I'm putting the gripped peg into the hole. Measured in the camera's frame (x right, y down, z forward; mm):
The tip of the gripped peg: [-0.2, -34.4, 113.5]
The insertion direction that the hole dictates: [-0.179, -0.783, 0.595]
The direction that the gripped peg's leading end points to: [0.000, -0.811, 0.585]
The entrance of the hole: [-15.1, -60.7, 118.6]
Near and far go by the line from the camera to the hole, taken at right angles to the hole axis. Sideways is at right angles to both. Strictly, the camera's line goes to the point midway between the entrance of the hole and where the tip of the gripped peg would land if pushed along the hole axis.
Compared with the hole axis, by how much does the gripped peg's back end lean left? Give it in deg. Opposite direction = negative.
10

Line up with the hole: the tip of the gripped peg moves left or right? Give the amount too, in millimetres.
7.9 mm left

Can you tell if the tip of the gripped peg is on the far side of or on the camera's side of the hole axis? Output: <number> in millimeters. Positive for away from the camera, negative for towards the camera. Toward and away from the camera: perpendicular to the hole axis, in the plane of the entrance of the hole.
13.6
